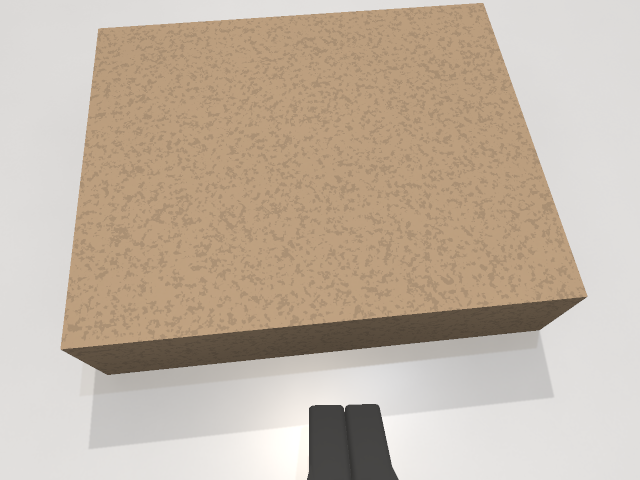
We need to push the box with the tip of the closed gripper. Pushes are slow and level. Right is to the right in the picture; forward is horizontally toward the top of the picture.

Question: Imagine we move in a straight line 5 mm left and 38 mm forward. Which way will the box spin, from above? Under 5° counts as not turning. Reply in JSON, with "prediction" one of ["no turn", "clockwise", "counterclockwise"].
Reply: {"prediction": "no turn"}
